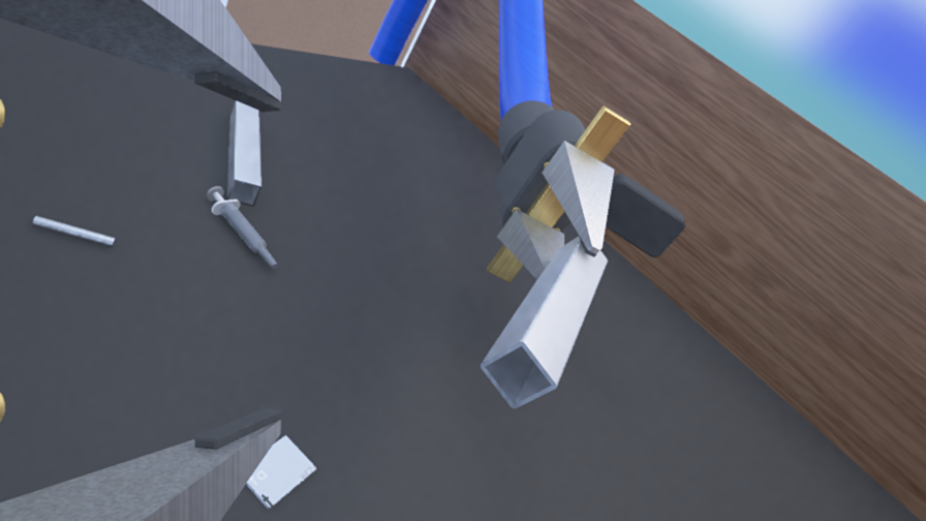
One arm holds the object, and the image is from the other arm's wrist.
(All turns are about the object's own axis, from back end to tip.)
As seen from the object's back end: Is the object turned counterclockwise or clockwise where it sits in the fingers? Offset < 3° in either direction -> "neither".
Counterclockwise

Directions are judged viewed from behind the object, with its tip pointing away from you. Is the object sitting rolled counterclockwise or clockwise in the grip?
Counterclockwise

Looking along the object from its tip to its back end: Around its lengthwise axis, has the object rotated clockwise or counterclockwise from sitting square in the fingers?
Clockwise
